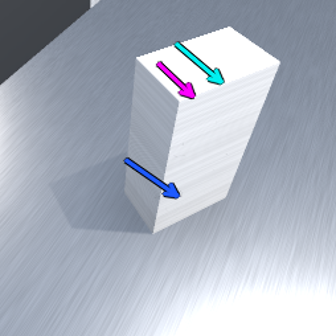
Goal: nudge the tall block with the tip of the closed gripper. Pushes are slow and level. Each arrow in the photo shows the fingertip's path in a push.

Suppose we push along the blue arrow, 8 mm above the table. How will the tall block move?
It slides, and turns counterclockwise by about 40° (seen from above).
